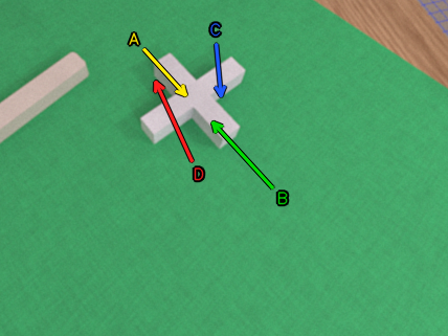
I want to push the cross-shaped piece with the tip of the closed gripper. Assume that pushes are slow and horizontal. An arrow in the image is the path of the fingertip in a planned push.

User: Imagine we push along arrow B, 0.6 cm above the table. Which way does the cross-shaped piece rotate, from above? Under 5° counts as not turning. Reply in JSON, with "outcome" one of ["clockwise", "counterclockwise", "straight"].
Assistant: {"outcome": "straight"}
